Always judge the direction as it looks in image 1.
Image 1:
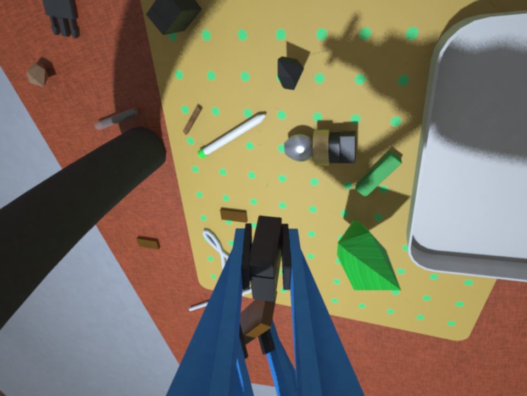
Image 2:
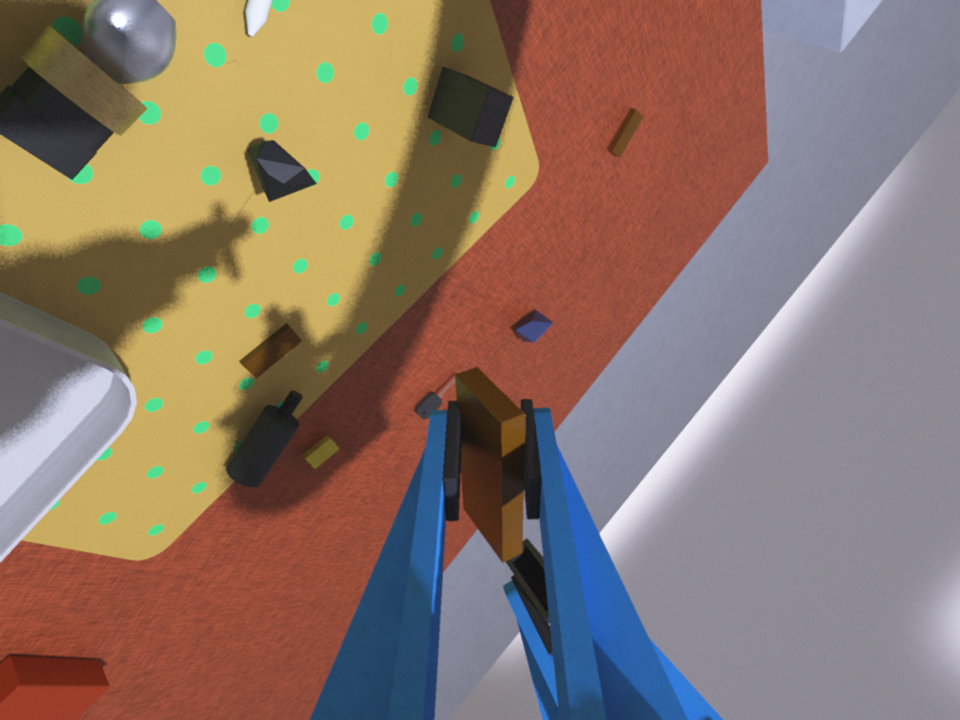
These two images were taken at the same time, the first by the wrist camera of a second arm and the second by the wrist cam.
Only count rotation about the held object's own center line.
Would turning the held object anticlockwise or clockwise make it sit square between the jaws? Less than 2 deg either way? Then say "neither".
Anticlockwise
